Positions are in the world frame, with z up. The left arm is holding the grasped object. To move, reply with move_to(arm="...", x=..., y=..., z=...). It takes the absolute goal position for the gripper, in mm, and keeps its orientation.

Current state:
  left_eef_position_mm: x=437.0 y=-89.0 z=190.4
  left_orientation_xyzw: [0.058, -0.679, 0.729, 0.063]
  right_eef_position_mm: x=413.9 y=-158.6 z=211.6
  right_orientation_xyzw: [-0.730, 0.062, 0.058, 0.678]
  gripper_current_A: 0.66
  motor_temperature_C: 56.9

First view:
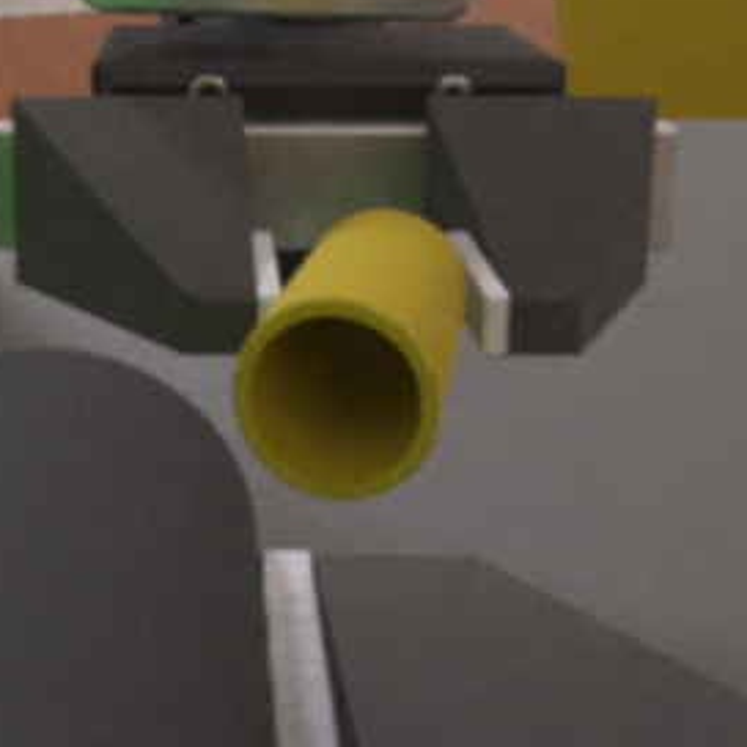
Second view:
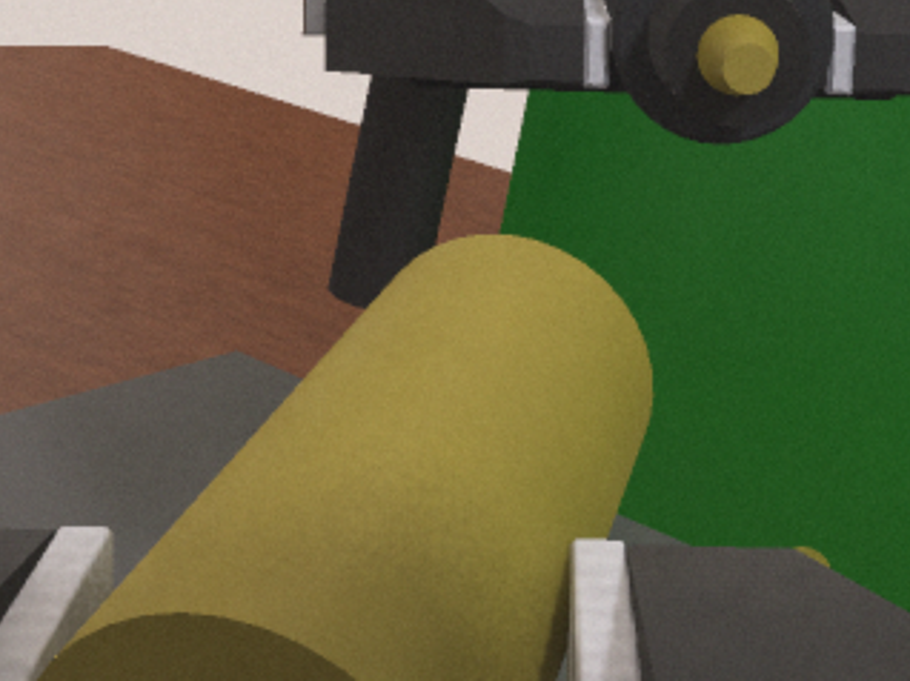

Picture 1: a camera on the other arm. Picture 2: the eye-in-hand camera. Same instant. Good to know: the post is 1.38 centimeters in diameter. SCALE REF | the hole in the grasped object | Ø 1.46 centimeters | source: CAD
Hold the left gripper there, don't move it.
move_to(arm="left", x=437.0, y=-89.0, z=190.4)
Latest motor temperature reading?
56.9 C
